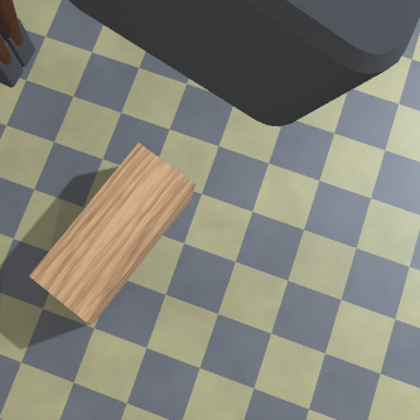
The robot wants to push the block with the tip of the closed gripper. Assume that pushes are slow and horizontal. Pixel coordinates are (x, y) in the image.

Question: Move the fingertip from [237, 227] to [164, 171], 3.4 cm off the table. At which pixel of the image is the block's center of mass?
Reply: [115, 234]

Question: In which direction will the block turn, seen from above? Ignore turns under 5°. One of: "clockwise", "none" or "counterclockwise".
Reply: counterclockwise
